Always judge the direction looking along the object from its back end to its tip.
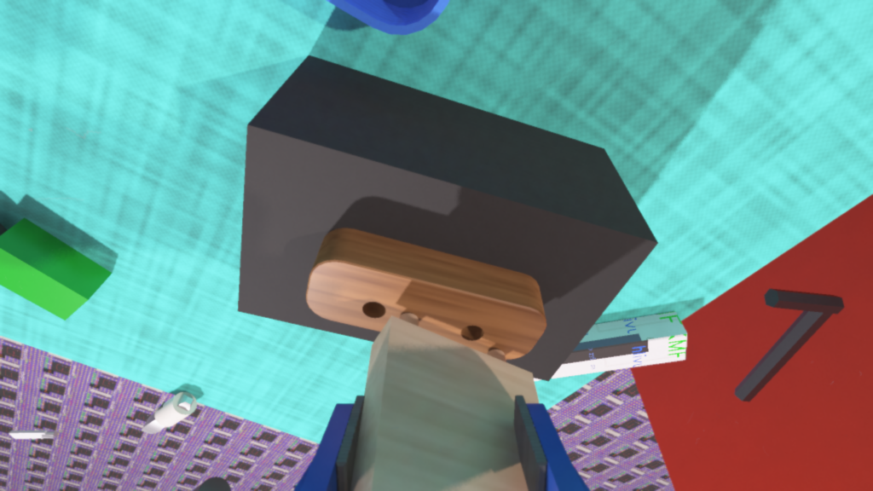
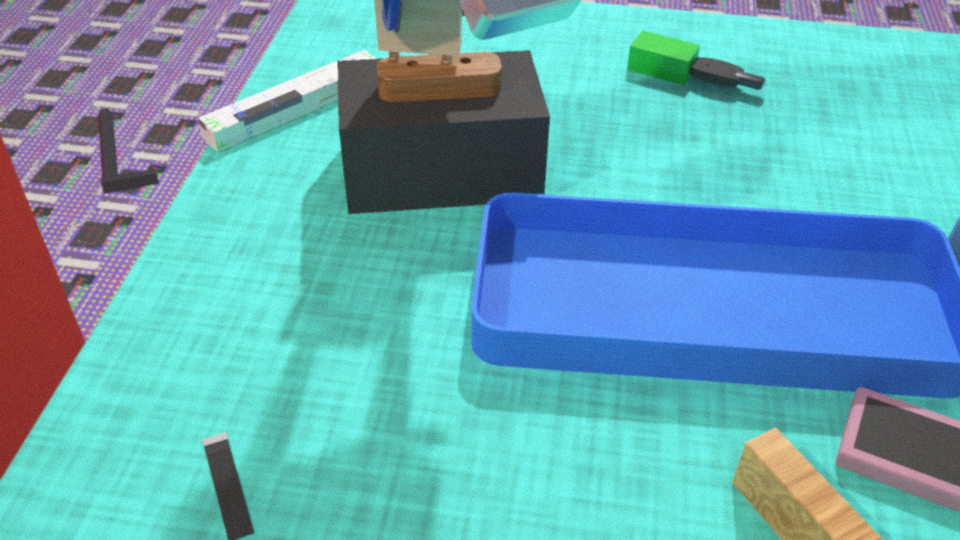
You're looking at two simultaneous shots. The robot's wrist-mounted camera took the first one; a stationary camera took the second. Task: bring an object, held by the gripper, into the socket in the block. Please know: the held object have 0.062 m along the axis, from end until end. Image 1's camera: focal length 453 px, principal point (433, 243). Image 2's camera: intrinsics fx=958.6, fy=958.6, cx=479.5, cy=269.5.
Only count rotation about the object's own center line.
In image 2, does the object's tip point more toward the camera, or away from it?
away
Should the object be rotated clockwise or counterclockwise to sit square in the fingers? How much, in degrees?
counterclockwise, 29.1 deg
